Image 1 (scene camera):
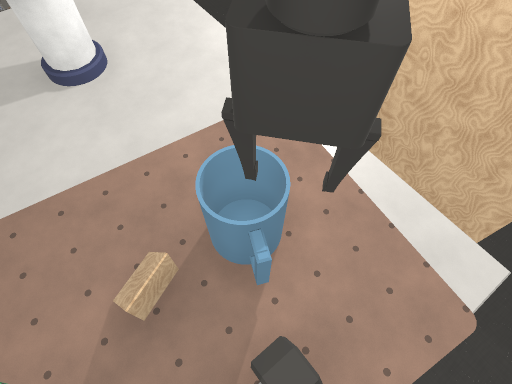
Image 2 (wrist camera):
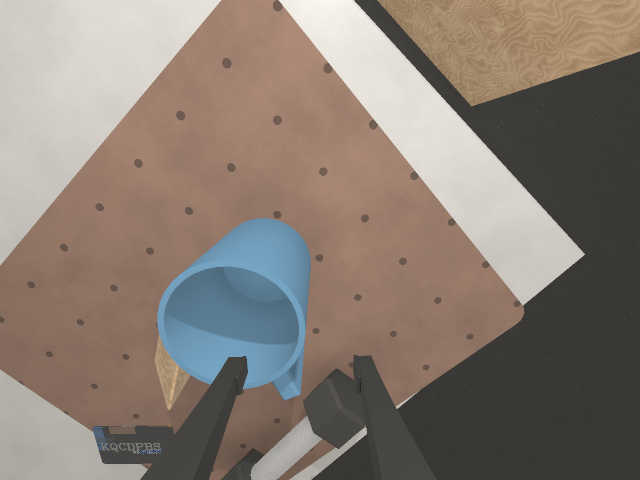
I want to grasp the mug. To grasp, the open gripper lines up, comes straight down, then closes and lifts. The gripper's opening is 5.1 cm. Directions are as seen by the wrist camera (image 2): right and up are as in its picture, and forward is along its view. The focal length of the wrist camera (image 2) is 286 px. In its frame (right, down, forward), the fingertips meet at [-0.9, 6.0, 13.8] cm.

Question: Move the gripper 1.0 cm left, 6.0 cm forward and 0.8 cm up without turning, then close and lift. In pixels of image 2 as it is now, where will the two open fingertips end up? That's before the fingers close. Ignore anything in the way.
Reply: [254, 314] and [328, 314]

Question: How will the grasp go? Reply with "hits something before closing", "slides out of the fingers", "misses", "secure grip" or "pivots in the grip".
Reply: secure grip

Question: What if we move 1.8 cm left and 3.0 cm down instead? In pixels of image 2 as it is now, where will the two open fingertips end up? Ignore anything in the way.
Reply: [209, 426] and [315, 425]

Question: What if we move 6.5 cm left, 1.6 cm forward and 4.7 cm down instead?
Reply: [134, 438] and [229, 437]
